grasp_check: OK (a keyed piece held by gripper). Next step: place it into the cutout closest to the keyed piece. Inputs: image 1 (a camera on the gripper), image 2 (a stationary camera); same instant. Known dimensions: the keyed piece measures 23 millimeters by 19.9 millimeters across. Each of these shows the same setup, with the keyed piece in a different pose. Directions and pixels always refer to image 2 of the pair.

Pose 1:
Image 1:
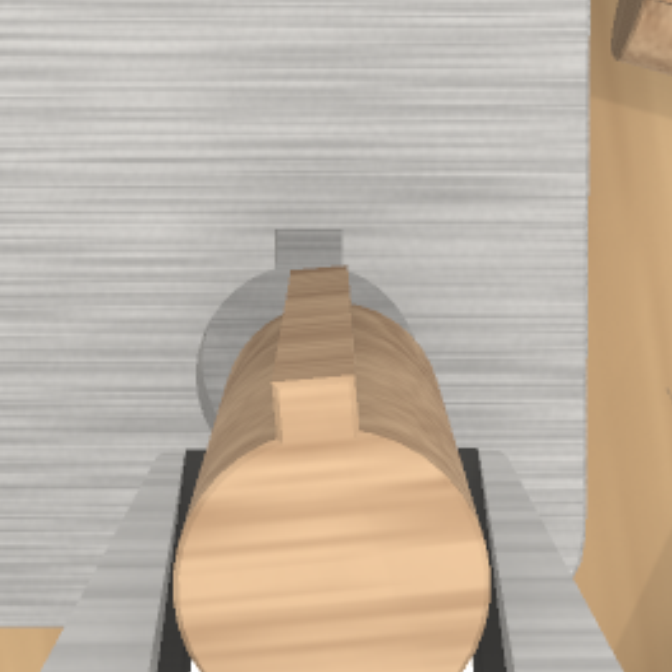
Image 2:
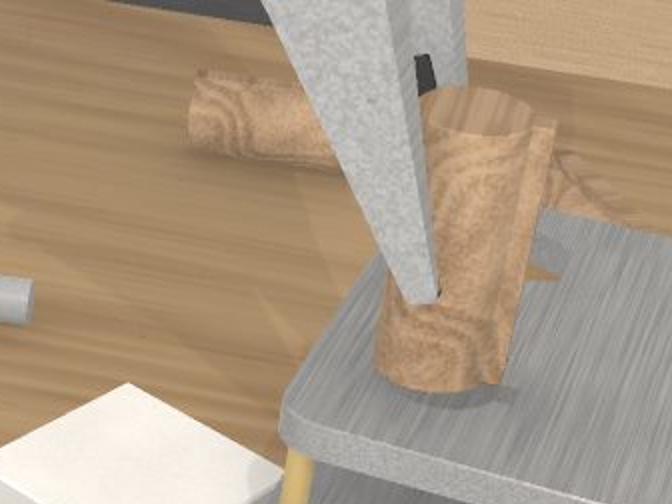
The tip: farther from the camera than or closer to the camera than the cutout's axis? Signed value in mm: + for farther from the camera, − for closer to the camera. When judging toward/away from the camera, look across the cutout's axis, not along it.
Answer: -1.9
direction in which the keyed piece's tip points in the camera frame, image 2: [-0.05, 0.81, 0.58]

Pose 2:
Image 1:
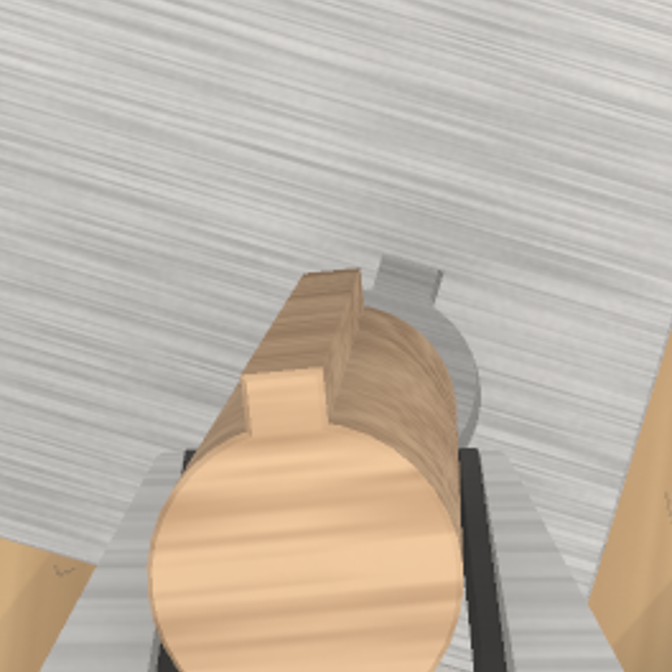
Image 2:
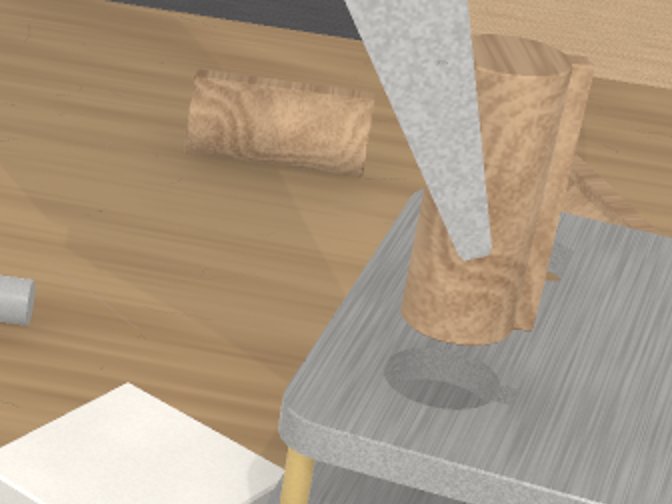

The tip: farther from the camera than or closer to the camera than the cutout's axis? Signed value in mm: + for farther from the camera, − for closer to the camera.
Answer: 2.5
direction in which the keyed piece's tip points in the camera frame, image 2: [-0.08, 0.84, 0.53]
